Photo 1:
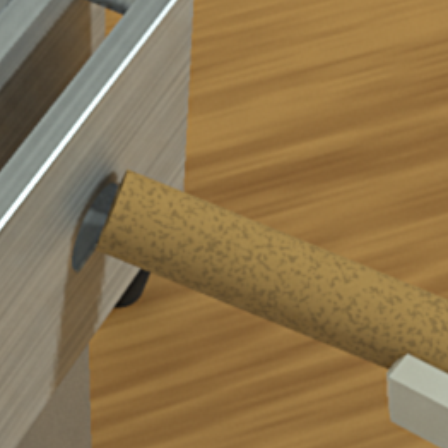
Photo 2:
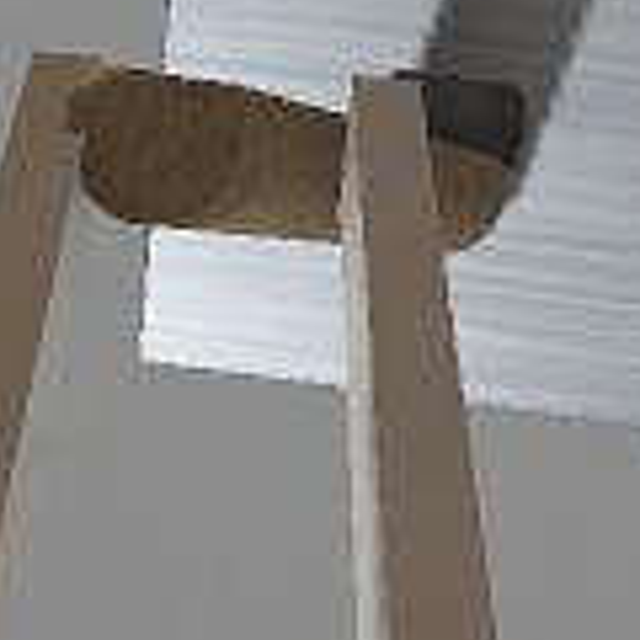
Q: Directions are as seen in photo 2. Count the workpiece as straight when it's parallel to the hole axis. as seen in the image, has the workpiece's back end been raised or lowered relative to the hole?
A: it's been raised.
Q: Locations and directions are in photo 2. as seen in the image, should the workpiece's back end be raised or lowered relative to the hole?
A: it should be lowered.
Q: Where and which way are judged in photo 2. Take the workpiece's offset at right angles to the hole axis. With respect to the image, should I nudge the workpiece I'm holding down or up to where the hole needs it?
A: up
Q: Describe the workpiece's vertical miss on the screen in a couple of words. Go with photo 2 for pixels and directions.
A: Too far down
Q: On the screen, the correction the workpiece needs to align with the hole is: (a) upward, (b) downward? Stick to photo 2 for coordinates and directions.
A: (a) upward
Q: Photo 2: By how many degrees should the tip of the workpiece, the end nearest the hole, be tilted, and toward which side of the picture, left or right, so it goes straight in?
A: 11.7° to the left
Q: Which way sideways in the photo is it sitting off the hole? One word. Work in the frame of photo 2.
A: left
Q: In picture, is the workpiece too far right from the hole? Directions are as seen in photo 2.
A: No
